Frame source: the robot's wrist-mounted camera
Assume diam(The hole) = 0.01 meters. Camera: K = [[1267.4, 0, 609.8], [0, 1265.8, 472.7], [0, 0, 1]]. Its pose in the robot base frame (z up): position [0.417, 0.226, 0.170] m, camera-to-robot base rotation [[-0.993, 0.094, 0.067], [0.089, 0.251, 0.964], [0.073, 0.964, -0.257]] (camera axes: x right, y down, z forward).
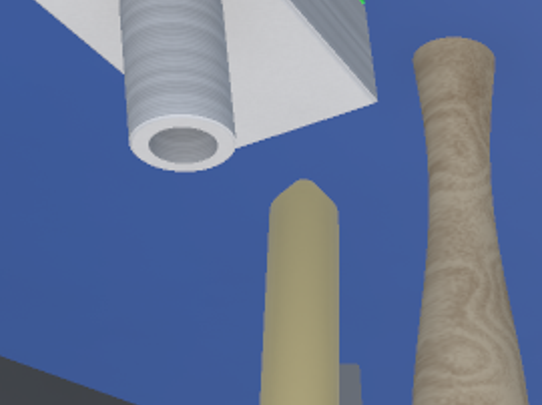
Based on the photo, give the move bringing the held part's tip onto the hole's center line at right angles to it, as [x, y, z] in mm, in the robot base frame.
[19.0, 5.5, 2.0]

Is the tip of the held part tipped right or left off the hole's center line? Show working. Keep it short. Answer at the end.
Tip at (304, 189)
30 mm back along its center line: (301, 337)
If it were straight, that would be at (327, 384)
The difference has a component of 24.2 px left
At about 7.76 px/mm, that's 24.2 / 7.76 = 3.1 mm
Its back end leans asin(3.1 / 30) = 6° that way, so its tip points right
=> right

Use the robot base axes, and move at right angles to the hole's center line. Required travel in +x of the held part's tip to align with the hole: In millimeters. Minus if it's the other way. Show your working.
Move right ≈ -16.5 mm, along [-0.95, 0.31, -0.09]
Move away from the camera ≈ 11.1 mm, along [0.30, 0.95, 0.05]
x: -16.5 × -0.95 + 11.1 × 0.3 = 19.0 mm
=> 19.0

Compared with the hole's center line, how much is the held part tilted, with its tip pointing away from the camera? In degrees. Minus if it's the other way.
21

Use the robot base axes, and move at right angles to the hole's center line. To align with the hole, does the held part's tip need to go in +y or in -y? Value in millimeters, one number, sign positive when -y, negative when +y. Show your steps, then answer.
Move right ≈ -16.5 mm, along [-0.95, 0.31, -0.09]
Move away from the camera ≈ 11.1 mm, along [0.30, 0.95, 0.05]
y: -16.5 × 0.31 + 11.1 × 0.95 = 5.4 mm
=> -5.4

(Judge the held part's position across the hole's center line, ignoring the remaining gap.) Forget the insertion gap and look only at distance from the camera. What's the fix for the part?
Move it away from the camera.

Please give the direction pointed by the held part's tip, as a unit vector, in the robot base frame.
[0.10, 0.39, -0.91]
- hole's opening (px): (183, 145)
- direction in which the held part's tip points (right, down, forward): [-0.13, -0.77, 0.62]
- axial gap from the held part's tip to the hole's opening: 14.8 mm
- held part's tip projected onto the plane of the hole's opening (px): (294, 100)
